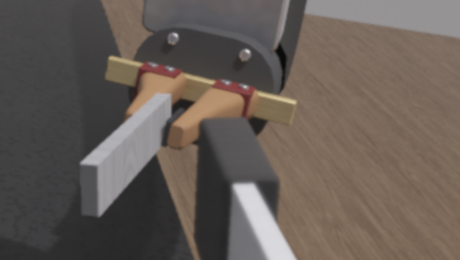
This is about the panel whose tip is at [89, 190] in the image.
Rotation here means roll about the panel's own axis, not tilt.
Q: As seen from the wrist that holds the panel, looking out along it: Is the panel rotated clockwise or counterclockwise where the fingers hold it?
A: Clockwise
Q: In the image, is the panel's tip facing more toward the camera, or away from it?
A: Toward
